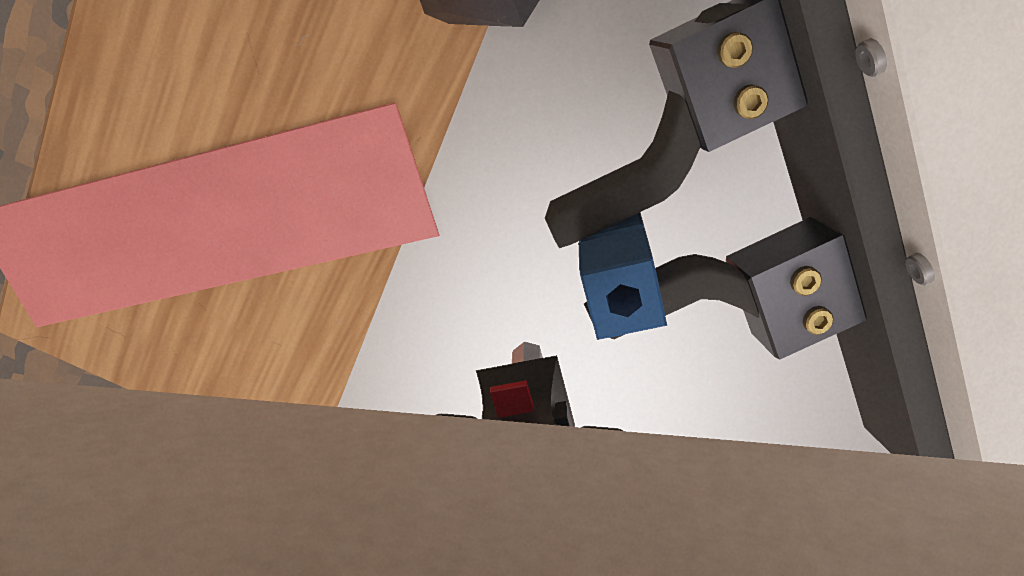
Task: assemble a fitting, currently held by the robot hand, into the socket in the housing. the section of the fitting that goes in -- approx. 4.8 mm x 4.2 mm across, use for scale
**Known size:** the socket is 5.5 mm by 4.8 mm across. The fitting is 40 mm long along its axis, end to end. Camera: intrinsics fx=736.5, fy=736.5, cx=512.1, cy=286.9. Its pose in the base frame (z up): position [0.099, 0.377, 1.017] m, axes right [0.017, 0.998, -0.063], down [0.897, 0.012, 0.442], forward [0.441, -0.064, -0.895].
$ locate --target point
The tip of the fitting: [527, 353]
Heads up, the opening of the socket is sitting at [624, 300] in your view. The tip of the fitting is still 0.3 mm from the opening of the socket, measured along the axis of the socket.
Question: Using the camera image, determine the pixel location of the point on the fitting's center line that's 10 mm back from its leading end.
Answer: [526, 393]

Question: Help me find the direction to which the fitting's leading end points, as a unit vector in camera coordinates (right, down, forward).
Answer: [0.04, -0.47, 0.88]

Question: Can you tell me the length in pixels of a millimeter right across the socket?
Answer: 7.0

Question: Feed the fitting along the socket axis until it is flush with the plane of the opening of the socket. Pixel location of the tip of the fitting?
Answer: [528, 353]

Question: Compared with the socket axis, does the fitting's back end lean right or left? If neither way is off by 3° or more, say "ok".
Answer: ok

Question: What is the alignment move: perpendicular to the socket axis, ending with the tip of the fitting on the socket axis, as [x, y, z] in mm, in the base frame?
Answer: [-8.9, 13.9, -0.1]

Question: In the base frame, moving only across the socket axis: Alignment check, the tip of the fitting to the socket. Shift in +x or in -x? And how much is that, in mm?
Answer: -x, 8.9 mm

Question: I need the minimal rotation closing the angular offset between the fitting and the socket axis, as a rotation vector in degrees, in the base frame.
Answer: [2, -3, 0]

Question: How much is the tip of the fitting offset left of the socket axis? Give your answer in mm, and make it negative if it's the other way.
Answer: 14.2

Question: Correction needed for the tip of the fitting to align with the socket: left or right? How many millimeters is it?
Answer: Right, 14.2 mm

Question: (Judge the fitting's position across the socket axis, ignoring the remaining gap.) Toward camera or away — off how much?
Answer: 8.4 mm away from the camera.

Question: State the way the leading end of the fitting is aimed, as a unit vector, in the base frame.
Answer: [-0.03, -0.02, -1.00]
